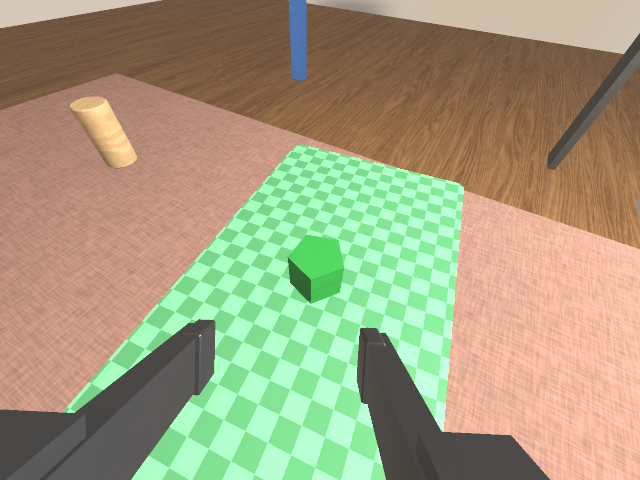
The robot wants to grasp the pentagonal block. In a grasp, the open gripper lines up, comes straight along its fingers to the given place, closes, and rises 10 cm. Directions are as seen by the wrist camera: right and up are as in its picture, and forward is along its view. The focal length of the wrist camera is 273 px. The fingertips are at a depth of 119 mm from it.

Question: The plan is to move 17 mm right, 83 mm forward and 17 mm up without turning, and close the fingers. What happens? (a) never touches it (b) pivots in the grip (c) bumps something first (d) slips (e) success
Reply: e
